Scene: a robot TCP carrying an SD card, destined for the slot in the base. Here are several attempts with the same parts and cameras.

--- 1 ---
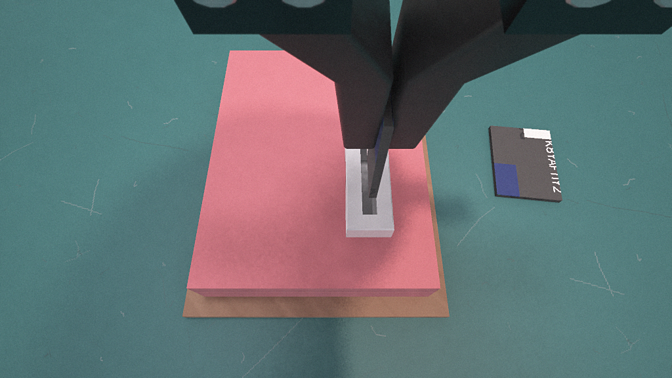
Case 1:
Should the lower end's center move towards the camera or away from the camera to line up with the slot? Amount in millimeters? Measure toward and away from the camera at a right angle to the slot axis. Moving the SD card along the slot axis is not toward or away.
0.0 mm

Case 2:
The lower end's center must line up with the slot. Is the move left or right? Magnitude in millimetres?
0.0 mm

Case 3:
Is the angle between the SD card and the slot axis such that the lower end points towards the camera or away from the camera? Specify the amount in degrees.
0°

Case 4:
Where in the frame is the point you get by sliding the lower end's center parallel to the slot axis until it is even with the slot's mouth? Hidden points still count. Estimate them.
[368, 175]

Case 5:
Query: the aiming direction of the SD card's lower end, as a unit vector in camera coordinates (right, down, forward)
[0.00, 0.43, 0.90]

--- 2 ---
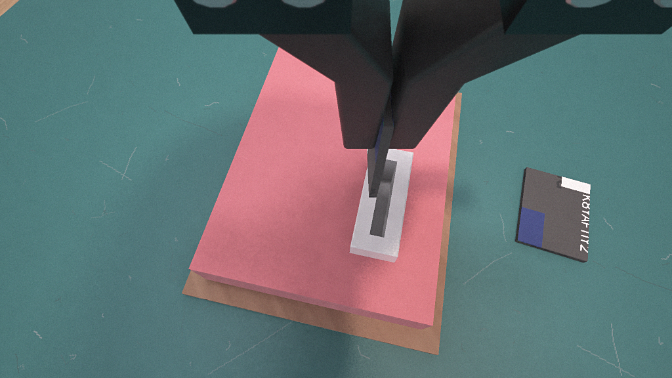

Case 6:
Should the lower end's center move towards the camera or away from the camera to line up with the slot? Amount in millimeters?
5.1 mm towards

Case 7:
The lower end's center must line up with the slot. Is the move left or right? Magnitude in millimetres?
6.2 mm right

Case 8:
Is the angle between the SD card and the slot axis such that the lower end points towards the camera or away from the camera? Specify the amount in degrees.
0°

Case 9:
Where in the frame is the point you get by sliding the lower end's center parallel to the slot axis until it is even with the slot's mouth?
[367, 177]

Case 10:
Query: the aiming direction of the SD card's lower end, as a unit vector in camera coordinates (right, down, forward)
[0.00, 0.43, 0.90]
